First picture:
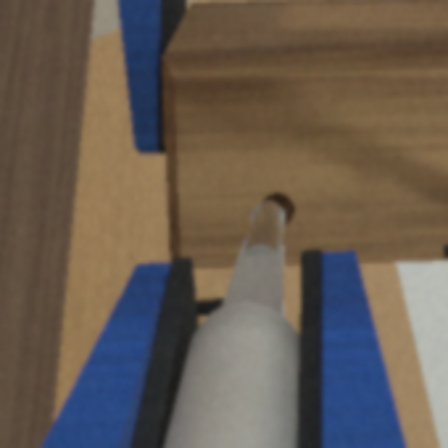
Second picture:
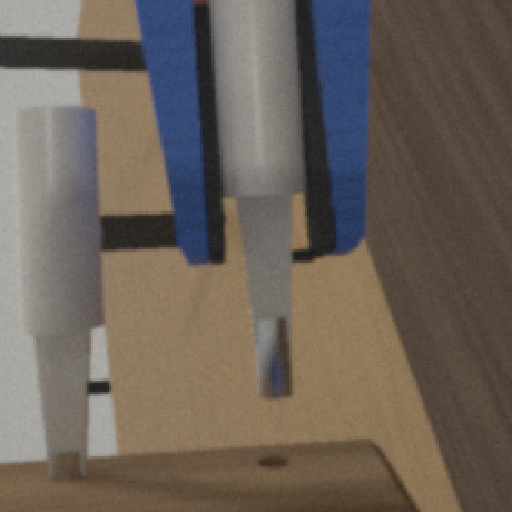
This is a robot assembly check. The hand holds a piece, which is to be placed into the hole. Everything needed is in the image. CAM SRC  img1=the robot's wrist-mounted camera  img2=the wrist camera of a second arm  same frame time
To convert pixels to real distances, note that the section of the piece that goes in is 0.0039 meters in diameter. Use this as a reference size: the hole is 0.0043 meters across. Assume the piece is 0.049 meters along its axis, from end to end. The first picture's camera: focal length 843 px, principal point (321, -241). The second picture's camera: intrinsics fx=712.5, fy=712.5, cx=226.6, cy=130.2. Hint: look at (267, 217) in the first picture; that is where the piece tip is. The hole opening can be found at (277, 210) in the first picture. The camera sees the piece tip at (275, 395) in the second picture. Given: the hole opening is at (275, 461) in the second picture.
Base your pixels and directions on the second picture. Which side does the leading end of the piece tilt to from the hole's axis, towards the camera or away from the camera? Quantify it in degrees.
away, 1°

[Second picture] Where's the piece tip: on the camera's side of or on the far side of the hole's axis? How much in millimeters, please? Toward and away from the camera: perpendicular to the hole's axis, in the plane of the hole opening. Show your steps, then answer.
The second picture: leading end at (275, 395), hole at (275, 461)
The first picture: leading end at (267, 217), hole at (277, 210)
Let g be the gap along the axis, d the offset away from the second picture's camera, and s the offset to the right in the second picture
s ≈ 0.6 mm
In the second picture it looks 6.9 mm out along the axis: 0.95 g + 0.31 d = 6.9
In the first picture it looks 0.8 mm out along the axis: 0.48 g + 0.87 d + 0.09 s = 0.8
Solving: g = 8.5 mm, d = -3.8 mm
Final answer: camera's side, 3.8 mm

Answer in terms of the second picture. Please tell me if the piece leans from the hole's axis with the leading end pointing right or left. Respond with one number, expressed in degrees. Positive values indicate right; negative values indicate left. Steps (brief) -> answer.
Leading end at (275, 395)
30 mm back along its center line: (260, 132)
If it were straight, that would be at (256, 133)
The difference has a component of 3.2 px right
At about 8.45 px/mm, that's 3.2 / 8.45 = 0.4 mm
Its rear end leans asin(0.4 / 30) = 1° that way, so its leading end points left
Final answer: -1

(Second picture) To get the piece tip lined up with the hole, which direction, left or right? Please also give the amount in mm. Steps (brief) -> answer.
Leading end at (275, 395), hole at (275, 461)
Gap along the axis ≈ 8.5 mm
Pushed straight in, it lands at (281, 473)
Its miss has a component of 5.3 px right
Scale that way ≈ 8.72 px/mm
Offset = 5.3 / 8.72 = 0.6 mm
Final answer: left, 0.6 mm

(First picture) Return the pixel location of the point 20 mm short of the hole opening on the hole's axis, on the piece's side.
(266, 320)

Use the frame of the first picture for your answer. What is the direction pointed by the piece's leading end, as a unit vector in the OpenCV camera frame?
[0.02, 0.00, 1.00]

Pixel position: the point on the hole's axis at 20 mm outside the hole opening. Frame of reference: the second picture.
(263, 288)

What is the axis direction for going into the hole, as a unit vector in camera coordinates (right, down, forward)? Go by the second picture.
[0.07, 0.99, -0.12]

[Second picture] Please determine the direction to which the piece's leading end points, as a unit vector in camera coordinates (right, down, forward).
[0.06, 0.99, -0.11]

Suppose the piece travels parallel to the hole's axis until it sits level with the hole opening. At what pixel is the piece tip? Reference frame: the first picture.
(272, 179)

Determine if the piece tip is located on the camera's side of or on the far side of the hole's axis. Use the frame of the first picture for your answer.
camera's side

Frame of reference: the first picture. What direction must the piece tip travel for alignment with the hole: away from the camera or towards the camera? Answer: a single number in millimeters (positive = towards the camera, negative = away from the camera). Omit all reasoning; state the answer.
-3.7

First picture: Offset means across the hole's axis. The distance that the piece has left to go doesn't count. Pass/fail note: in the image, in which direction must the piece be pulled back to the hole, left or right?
Right

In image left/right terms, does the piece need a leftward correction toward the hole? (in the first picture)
No
